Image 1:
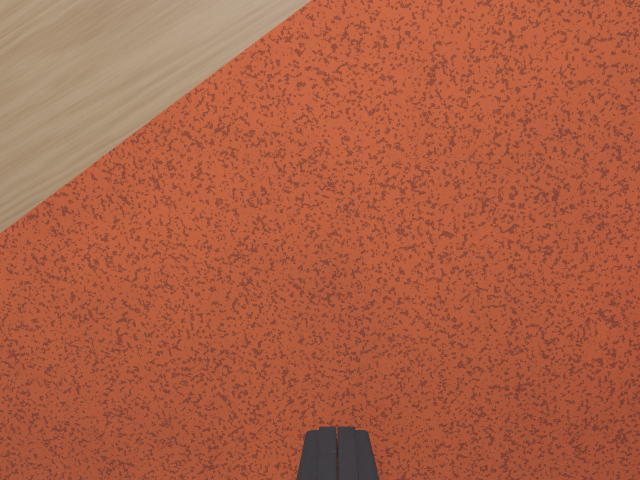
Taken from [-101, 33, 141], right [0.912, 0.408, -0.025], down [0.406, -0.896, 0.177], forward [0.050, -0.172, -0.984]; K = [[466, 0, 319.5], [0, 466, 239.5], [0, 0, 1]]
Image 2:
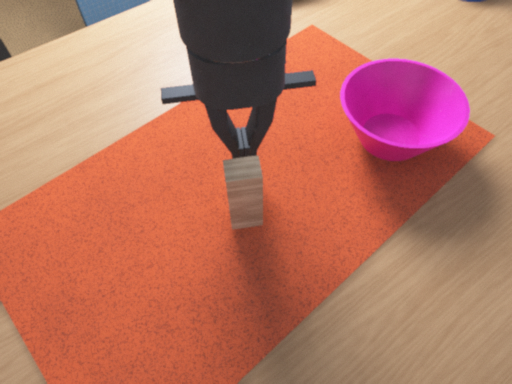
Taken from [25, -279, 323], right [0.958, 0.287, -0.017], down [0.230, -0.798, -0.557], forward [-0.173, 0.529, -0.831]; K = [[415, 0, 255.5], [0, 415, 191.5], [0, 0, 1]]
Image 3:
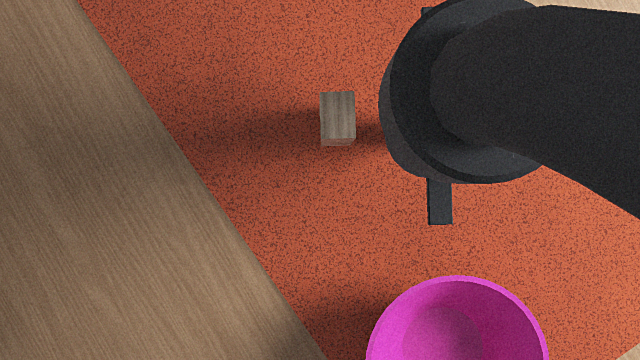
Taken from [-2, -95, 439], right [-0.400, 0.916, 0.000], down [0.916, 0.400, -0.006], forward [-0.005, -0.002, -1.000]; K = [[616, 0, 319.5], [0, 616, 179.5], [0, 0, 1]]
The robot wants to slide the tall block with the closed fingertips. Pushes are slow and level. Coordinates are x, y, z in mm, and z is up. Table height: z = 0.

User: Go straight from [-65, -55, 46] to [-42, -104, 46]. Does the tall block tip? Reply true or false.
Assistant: true
